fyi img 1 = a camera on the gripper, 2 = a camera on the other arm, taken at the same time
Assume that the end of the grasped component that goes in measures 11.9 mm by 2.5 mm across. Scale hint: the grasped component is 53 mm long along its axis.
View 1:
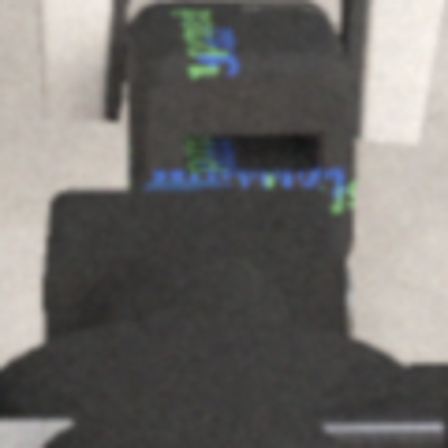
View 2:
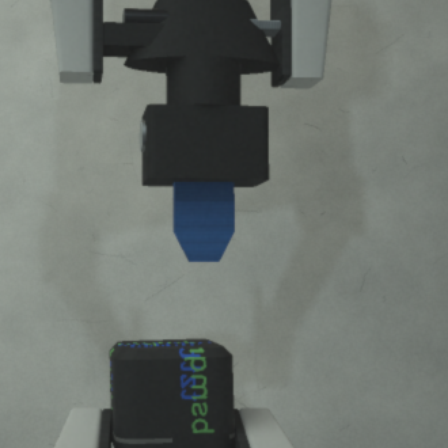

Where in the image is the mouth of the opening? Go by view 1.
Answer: (252, 156)
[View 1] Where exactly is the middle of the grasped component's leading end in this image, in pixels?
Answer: (184, 187)
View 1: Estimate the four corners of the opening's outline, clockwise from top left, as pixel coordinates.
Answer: (185, 138), (319, 135), (318, 174), (185, 176)
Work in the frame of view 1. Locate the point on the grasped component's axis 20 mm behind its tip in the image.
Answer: (191, 281)
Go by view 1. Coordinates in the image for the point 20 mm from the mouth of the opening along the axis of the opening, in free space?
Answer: (270, 239)
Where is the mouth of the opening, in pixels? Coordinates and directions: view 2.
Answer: (165, 344)
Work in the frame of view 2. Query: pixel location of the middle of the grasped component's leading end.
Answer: (204, 262)
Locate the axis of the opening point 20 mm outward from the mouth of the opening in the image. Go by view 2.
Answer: (162, 246)
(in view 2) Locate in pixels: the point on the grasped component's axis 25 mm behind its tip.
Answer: (203, 137)
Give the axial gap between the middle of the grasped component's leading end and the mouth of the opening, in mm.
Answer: 16 mm
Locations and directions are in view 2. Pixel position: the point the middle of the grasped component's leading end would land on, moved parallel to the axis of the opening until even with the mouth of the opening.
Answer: (206, 345)
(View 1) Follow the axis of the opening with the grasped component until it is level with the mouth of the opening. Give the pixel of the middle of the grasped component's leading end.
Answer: (176, 122)
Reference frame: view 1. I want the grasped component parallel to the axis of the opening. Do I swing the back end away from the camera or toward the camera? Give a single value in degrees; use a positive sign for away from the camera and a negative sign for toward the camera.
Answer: 0.8
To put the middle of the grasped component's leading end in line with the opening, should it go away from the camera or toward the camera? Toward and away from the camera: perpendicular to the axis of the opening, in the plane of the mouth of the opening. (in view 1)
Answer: away
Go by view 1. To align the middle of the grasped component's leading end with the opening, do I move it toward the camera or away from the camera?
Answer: away
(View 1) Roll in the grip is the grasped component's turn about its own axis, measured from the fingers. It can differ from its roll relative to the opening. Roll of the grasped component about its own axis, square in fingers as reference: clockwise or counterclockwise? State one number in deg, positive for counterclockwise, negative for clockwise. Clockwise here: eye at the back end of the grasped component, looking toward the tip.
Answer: 0.0
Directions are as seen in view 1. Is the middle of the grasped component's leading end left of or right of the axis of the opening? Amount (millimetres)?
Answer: left, 7 mm
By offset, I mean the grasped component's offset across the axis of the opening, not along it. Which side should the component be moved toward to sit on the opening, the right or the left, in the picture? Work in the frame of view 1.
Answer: right
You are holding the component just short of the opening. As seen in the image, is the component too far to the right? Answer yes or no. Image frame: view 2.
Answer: Yes
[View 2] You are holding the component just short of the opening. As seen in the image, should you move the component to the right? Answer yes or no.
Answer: No
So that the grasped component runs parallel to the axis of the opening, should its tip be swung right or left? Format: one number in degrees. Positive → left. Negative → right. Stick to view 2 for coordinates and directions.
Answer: -1.3
